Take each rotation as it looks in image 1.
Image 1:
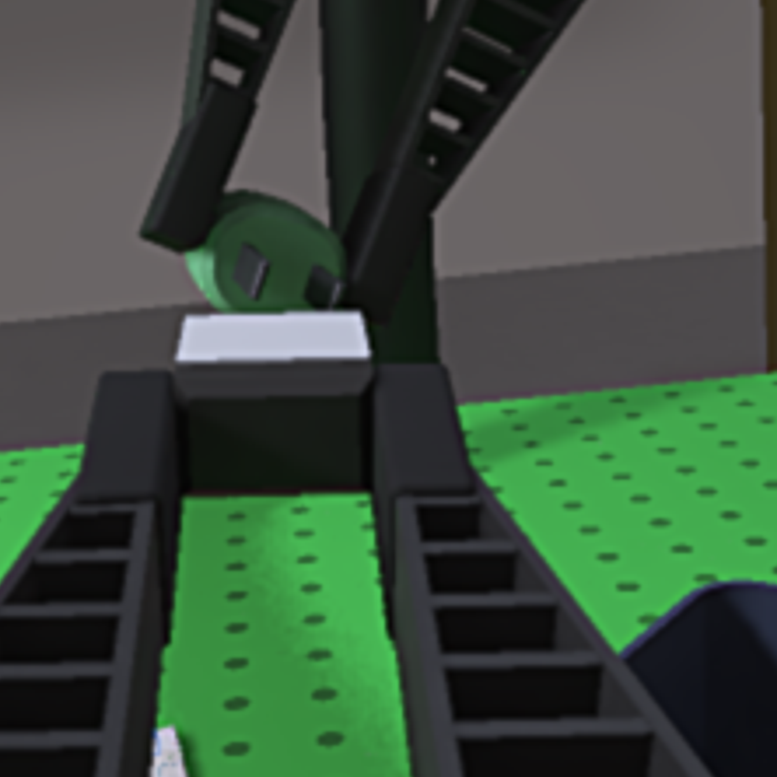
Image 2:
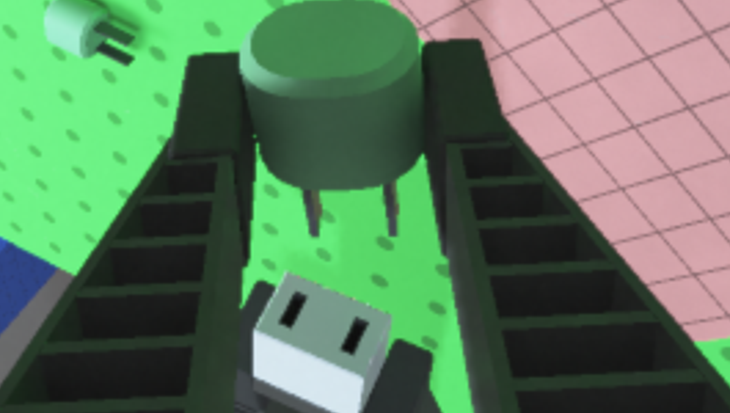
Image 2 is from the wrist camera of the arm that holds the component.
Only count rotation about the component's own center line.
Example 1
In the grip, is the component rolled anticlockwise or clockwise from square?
Anticlockwise
